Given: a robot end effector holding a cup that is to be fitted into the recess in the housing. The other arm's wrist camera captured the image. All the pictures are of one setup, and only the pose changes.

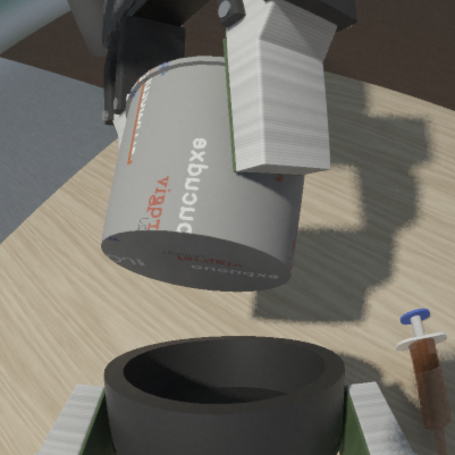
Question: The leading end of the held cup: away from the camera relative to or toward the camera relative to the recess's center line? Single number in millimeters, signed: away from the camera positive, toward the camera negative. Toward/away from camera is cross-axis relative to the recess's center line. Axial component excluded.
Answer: -6

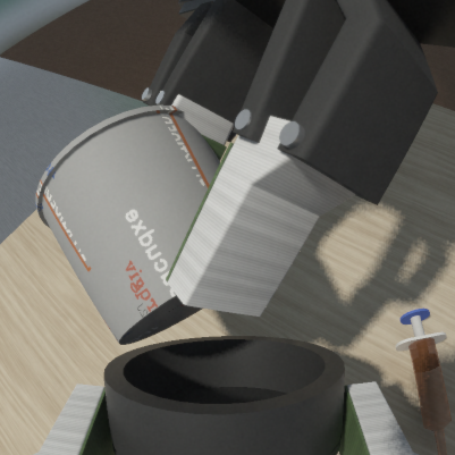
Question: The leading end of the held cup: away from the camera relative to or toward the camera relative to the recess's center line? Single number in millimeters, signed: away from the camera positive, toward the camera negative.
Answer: 2

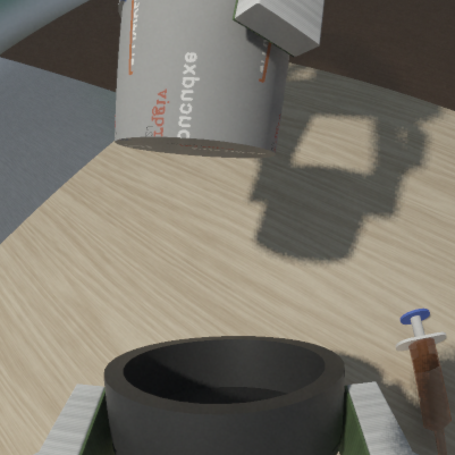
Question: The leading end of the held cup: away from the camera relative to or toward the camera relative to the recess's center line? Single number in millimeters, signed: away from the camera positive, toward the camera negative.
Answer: 12

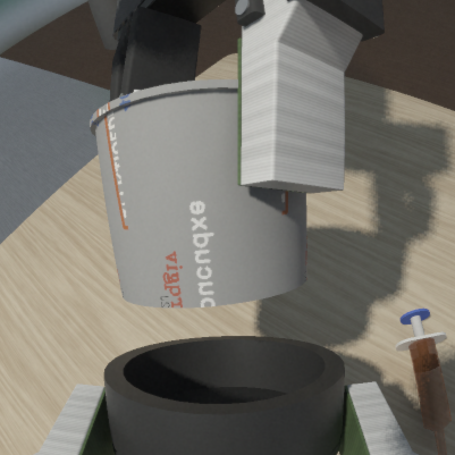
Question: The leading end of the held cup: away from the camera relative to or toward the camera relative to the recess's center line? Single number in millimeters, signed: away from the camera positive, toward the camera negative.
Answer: -2

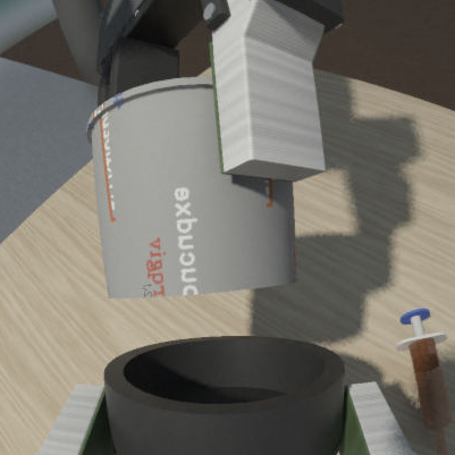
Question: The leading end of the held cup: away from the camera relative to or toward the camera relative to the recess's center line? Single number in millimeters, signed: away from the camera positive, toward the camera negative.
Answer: -4

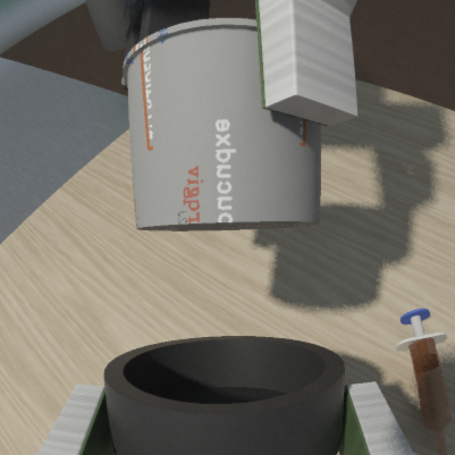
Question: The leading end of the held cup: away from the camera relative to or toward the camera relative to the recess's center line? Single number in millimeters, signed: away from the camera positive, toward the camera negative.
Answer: -1

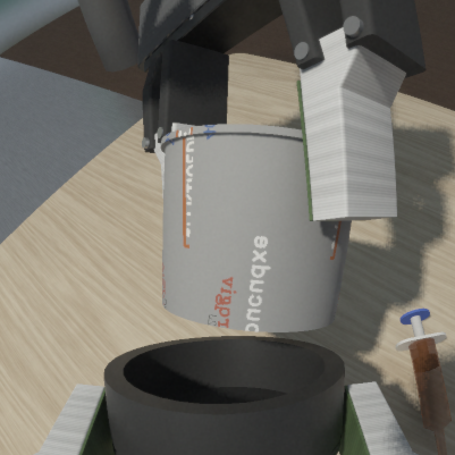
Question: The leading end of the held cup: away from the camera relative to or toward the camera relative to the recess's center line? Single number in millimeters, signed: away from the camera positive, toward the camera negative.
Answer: 6

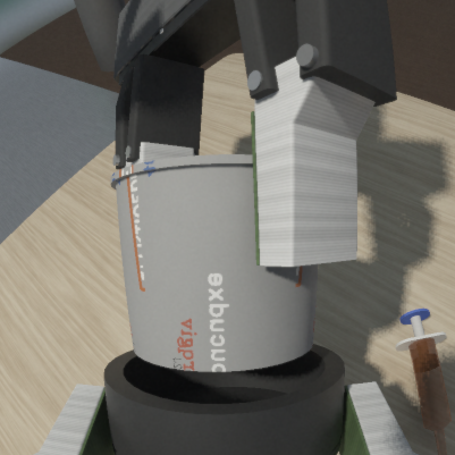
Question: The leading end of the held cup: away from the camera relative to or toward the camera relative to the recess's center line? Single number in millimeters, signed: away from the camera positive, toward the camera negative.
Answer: 0
